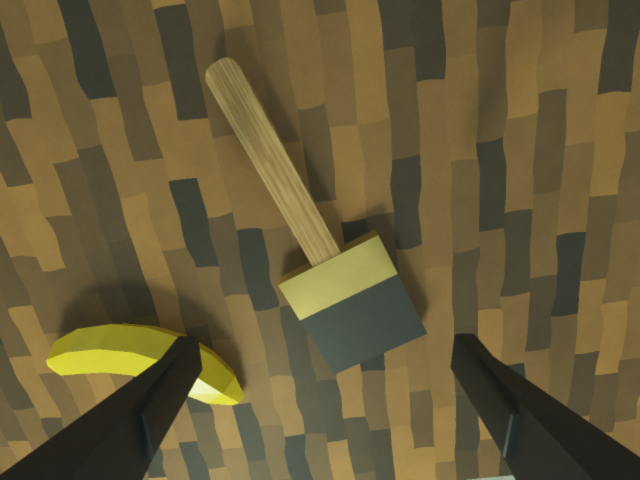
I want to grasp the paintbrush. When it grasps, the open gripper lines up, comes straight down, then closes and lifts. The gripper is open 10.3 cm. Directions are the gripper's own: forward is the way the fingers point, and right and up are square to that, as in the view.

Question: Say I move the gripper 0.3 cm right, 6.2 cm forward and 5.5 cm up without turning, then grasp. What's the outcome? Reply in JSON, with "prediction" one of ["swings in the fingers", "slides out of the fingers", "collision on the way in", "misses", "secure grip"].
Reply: {"prediction": "secure grip"}

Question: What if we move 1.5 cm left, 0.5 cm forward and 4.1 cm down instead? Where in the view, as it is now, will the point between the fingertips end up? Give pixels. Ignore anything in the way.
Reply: [293, 422]

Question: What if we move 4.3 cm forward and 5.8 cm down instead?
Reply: [326, 390]

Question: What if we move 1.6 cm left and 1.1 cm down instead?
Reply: [286, 374]

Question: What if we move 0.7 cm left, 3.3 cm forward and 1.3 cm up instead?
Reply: [311, 288]

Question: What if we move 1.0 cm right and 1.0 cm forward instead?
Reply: [348, 337]

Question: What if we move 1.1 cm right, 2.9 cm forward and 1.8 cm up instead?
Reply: [346, 283]
